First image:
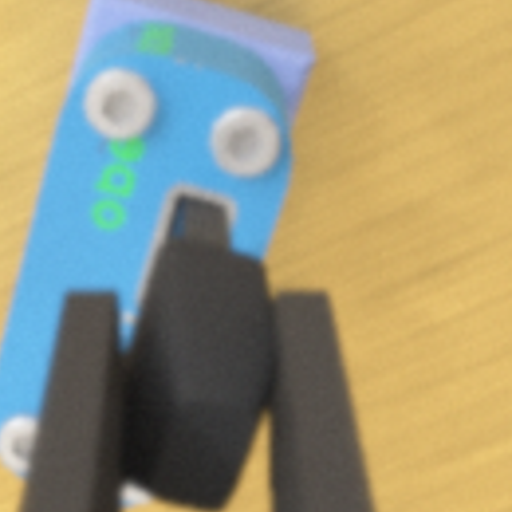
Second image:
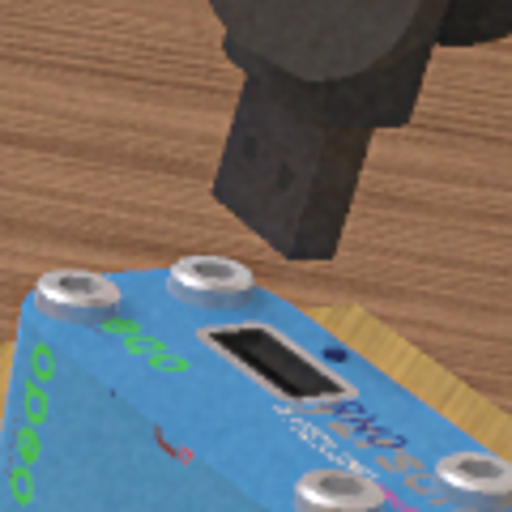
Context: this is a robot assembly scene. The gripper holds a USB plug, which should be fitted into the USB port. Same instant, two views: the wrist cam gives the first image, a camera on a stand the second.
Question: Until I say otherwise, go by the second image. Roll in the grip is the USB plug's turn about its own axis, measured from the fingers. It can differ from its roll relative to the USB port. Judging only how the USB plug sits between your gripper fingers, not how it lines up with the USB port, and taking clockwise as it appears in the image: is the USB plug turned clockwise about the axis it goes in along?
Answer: Yes

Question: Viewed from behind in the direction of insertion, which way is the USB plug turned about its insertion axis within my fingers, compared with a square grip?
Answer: Clockwise

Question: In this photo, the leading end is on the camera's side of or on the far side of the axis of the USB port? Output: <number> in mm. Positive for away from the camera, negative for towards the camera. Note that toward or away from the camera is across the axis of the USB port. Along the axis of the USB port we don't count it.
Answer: 2

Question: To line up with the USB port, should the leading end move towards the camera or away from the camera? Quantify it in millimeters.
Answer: Towards, 2 mm

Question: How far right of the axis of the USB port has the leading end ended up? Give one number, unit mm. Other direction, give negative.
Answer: -2

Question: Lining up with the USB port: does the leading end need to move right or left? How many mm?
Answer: Right, 2 mm
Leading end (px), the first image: (187, 261)
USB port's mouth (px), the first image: (185, 257)
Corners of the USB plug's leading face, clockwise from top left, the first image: (182, 197), (229, 210), (192, 321), (147, 310)
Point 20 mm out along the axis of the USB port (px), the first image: (177, 334)
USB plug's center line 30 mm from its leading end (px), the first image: (200, 428)
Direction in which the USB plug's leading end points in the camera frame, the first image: [-0.04, -0.53, 0.85]
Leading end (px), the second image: (271, 228)
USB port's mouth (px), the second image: (276, 363)
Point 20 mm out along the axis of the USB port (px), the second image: (320, 128)
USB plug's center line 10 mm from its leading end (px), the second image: (306, 112)
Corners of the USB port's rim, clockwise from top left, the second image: (204, 334), (261, 327), (348, 393), (291, 399)
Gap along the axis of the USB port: 10 mm
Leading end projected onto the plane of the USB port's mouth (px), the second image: (249, 346)
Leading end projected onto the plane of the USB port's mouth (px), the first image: (190, 226)

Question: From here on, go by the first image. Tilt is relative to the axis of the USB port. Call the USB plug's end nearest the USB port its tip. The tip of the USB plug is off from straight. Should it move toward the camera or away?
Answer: away
